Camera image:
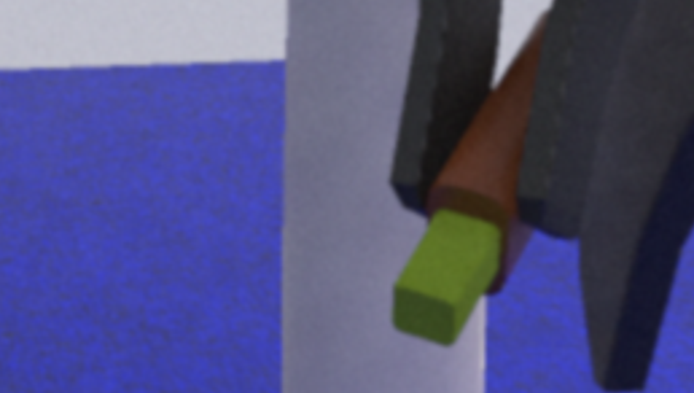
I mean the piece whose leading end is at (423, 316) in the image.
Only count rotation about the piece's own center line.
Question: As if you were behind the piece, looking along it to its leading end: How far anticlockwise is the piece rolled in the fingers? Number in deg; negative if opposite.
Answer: 14
